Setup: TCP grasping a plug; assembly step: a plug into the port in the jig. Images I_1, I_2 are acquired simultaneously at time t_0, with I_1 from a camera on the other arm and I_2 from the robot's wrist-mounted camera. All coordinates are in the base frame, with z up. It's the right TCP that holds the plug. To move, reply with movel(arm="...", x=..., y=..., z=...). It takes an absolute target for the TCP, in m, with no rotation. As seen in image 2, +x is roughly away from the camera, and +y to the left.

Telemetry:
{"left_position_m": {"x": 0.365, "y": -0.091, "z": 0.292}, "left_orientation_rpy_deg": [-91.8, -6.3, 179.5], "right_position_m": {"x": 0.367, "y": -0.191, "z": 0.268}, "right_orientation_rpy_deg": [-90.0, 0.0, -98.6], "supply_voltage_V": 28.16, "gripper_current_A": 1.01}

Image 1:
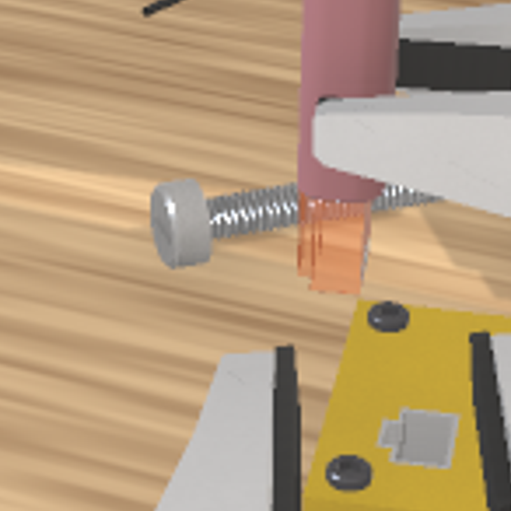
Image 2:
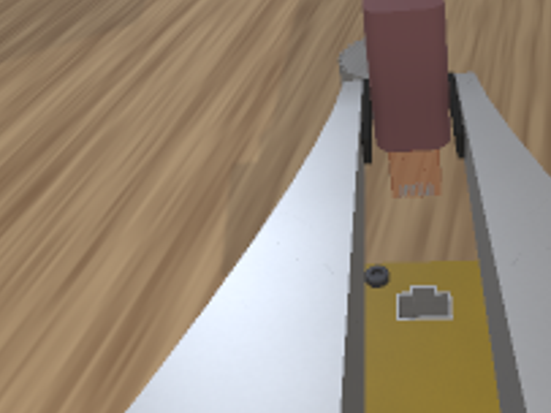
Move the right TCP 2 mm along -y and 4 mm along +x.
movel(arm="right", x=0.371, y=-0.193, z=0.268)
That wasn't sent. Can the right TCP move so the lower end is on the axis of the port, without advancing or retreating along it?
movel(arm="right", x=0.354, y=-0.189, z=0.268)
